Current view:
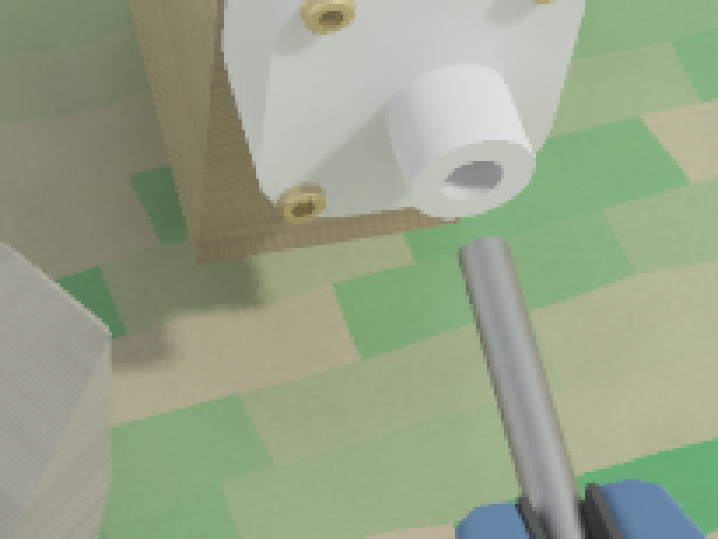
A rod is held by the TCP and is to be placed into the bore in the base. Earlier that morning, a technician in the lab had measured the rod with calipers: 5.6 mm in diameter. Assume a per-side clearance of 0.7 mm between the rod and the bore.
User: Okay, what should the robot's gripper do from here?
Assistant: Swing the rod's tail end 3.6 degrees right, pivoting on its leading end. Move the rod 0.0015 m right and 0.0073 m away from the camera. Then push it straight in.
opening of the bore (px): x=473, y=179
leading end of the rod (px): x=483, y=250
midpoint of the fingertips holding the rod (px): x=552, y=513
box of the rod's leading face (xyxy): [457, 236, 509, 264]
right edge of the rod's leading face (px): x=508, y=243
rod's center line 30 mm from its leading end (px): x=555, y=512
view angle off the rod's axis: 60.3 degrees
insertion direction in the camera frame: [-0.22, -0.76, 0.61]
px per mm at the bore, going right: 9.1
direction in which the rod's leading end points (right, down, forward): [-0.16, -0.79, 0.59]
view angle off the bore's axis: 57.8 degrees
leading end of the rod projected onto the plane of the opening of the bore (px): x=447, y=150
